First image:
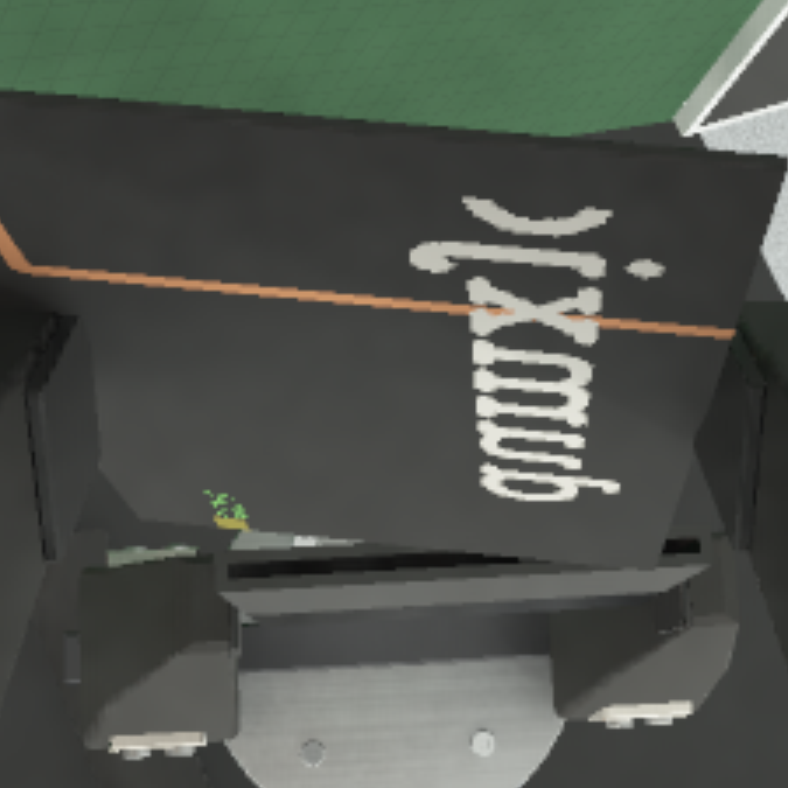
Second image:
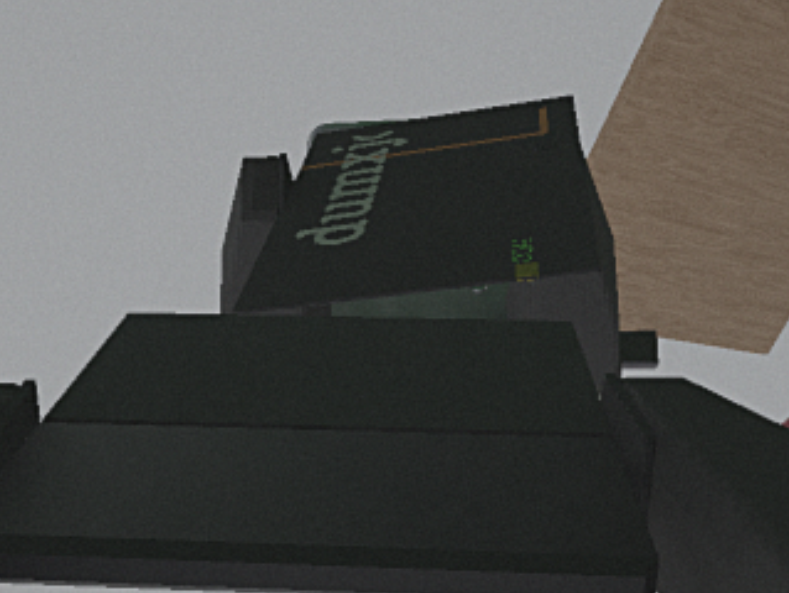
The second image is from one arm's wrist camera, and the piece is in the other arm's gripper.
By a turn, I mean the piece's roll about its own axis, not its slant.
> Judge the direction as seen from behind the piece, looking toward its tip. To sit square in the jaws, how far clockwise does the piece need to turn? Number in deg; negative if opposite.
-8

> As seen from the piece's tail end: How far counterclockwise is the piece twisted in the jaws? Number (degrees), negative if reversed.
-8

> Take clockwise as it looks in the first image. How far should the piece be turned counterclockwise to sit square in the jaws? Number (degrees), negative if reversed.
8
